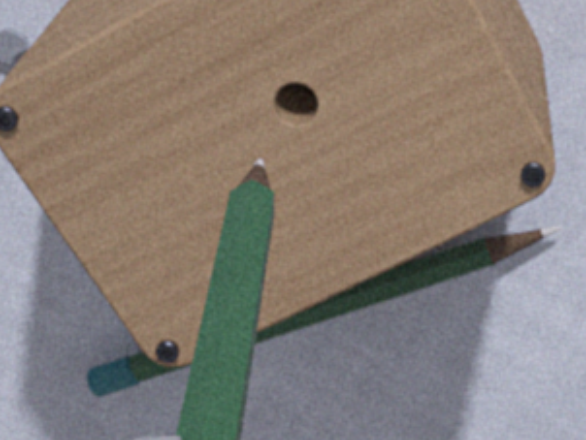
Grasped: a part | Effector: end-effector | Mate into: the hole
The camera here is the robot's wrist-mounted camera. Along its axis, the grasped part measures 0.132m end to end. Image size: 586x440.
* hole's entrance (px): (296, 104)
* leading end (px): (260, 160)
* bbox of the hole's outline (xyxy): [274, 83, 317, 125]
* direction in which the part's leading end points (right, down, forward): [-0.03, -0.50, 0.86]
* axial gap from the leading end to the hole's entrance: 39.2 mm
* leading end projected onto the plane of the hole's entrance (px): (284, 87)
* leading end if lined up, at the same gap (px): (273, 179)
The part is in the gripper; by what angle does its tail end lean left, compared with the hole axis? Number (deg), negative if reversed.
-3
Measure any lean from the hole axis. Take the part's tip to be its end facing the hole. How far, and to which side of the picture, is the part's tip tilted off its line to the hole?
3° to the left
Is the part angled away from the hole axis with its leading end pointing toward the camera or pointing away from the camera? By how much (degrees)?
1 deg away
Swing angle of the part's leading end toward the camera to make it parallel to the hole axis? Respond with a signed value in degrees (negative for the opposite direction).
1
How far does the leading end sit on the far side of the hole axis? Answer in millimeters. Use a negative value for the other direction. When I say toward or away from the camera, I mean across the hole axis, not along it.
-2.5
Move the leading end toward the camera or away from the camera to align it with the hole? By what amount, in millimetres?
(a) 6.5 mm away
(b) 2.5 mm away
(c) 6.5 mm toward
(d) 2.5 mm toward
b
